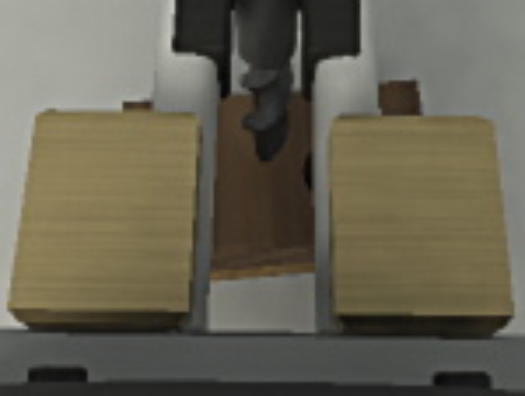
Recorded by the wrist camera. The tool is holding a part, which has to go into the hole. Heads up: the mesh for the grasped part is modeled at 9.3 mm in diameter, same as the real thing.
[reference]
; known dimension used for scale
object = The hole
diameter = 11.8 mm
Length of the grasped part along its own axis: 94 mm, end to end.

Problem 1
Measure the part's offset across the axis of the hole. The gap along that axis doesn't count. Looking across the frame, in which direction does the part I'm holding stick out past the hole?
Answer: To the left.
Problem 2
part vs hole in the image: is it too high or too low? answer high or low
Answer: high
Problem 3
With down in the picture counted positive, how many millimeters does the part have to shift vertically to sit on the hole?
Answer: 5.0 mm
